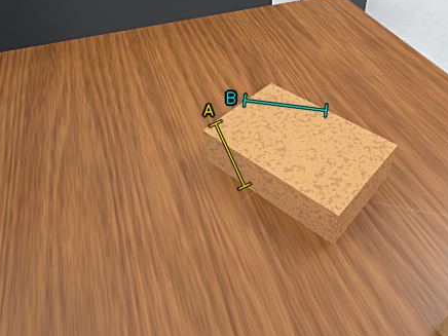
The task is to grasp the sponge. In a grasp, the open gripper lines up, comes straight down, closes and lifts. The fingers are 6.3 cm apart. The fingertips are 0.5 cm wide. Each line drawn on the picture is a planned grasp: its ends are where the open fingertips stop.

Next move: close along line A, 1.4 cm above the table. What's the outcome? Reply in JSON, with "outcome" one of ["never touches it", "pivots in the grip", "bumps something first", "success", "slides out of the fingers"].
{"outcome": "slides out of the fingers"}
